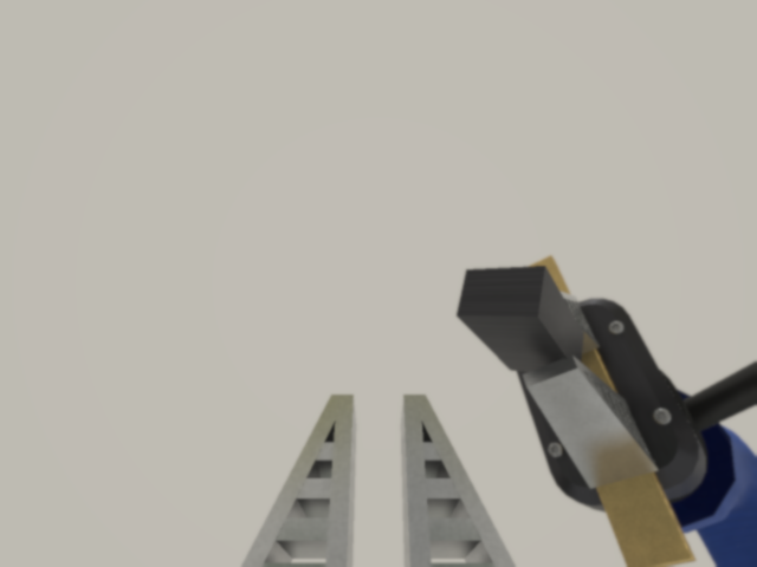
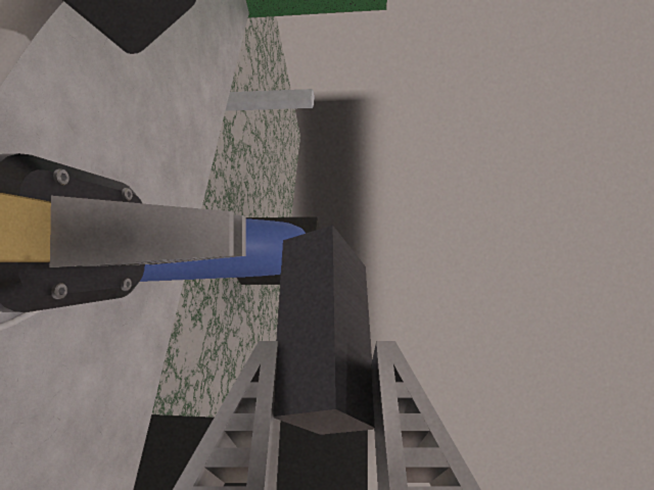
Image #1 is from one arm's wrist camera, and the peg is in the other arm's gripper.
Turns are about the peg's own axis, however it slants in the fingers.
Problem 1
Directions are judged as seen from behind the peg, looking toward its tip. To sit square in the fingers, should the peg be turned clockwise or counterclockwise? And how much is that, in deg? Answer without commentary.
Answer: Clockwise, 26°

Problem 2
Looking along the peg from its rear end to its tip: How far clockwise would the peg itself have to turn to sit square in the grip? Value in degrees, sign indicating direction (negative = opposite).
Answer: 26

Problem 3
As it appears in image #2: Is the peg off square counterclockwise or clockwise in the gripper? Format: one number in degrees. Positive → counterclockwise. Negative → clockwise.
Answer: 26

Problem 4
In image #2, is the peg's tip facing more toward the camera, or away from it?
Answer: Away

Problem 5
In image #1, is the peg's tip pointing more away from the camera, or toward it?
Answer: Toward
